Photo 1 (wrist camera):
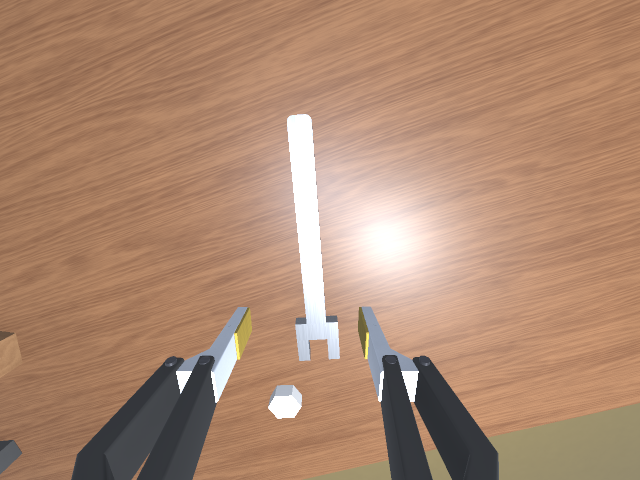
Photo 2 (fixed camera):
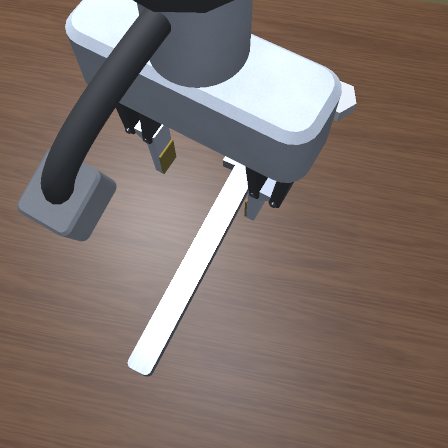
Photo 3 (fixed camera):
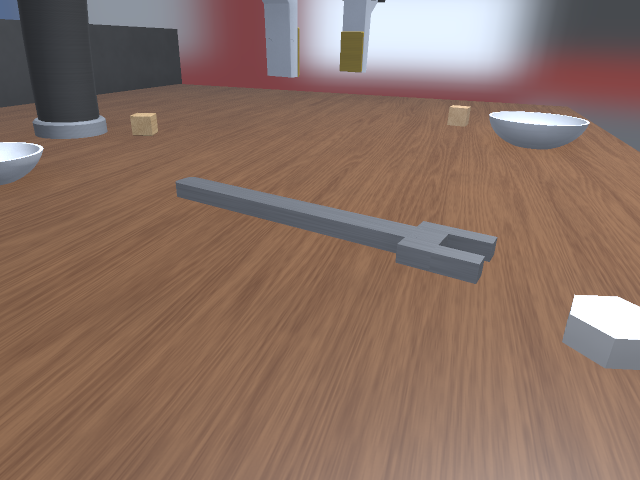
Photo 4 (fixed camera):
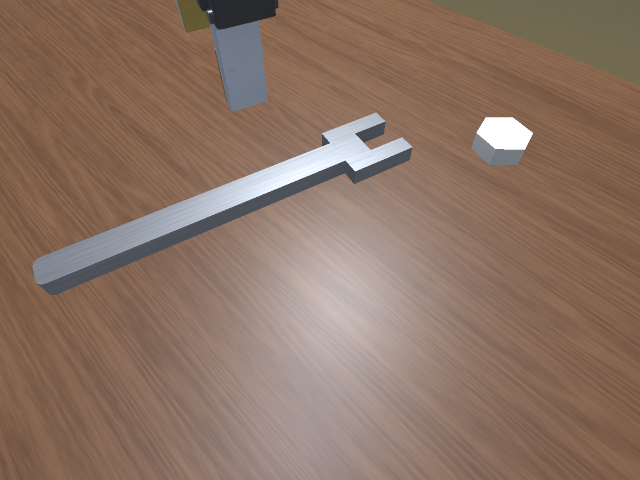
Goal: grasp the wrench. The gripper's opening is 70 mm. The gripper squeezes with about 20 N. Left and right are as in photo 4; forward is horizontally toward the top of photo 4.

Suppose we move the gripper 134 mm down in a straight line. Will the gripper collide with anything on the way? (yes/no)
yes
